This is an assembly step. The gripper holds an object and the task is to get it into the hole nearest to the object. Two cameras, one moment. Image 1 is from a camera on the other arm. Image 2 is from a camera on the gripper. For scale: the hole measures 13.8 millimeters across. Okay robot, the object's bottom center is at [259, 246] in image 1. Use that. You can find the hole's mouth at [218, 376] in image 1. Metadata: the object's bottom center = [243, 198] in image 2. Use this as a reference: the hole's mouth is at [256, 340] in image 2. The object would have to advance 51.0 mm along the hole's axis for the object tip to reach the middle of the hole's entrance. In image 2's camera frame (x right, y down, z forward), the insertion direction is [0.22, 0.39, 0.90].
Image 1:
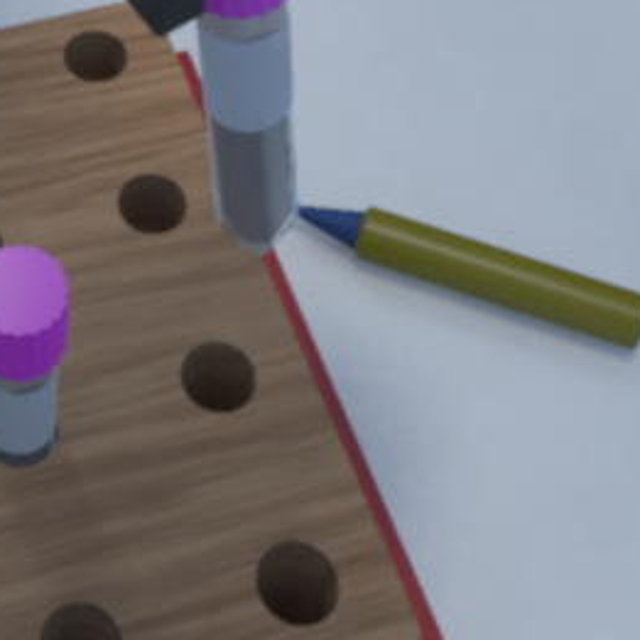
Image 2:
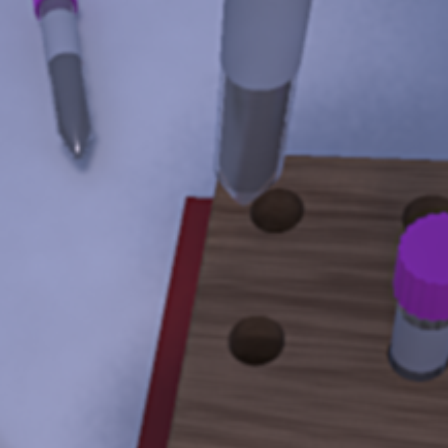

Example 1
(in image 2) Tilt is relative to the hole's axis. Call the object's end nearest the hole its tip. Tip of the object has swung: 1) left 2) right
1
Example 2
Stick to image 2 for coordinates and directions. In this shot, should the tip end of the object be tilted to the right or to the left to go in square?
It should be tilted to the right.
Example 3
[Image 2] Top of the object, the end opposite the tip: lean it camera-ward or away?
Away
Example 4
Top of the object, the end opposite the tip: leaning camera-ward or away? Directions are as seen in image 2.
Camera-ward
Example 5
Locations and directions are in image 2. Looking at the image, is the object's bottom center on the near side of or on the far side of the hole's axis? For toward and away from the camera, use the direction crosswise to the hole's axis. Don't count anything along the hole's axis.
Far side
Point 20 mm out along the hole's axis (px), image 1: [226, 318]
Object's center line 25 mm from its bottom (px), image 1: [252, 156]
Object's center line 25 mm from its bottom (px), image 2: [253, 119]
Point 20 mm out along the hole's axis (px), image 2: [252, 300]
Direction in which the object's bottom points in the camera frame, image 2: [0.10, 0.35, 0.93]
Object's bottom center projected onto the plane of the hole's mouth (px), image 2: [255, 319]
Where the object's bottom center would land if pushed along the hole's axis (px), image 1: [234, 404]
